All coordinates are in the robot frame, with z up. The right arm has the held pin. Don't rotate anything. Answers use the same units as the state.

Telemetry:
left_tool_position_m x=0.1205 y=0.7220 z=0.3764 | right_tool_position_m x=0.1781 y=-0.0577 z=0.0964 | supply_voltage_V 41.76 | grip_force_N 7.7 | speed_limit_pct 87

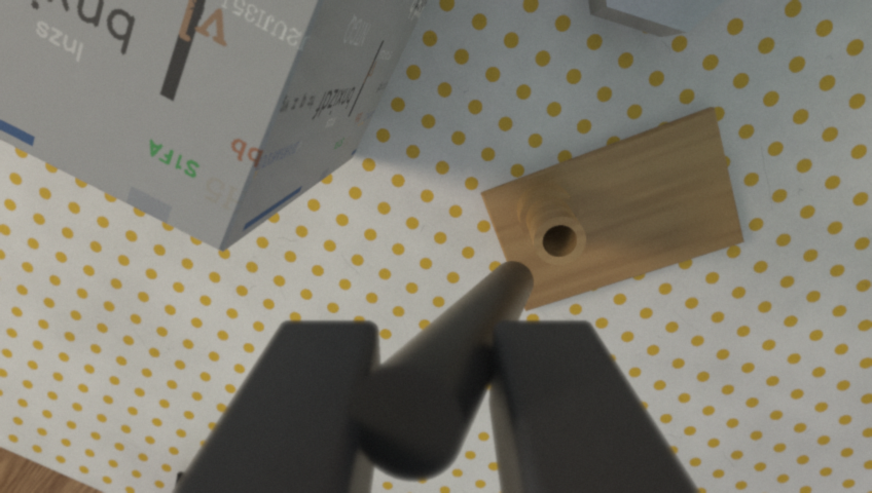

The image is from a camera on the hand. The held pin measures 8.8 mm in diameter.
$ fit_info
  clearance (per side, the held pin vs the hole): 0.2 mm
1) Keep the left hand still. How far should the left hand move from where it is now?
x=0.0000 y=0.0000 z=0.0000
